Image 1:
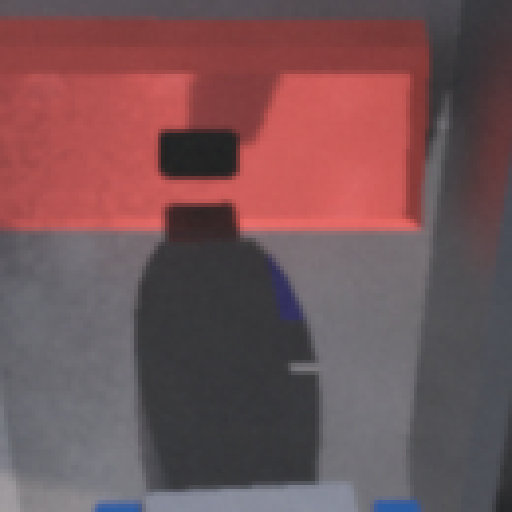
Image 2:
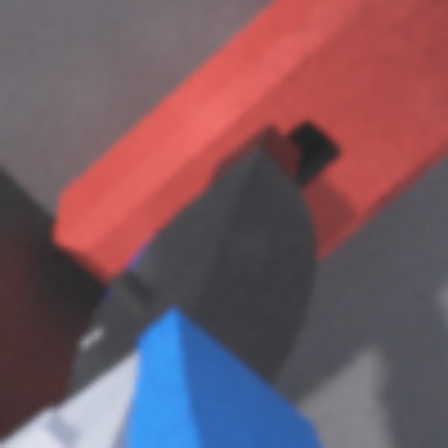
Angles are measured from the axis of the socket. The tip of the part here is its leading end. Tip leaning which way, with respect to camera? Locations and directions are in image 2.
Away from the camera.
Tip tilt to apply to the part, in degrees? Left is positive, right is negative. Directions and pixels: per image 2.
+11°
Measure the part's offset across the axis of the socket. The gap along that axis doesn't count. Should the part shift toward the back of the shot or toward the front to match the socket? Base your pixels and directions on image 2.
Toward the back
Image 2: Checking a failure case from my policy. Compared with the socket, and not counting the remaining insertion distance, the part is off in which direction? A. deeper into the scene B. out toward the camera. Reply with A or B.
B
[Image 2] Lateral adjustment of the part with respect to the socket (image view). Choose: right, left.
Right
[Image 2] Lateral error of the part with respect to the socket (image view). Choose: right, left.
Left
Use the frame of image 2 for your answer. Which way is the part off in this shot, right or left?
It's off to the left.
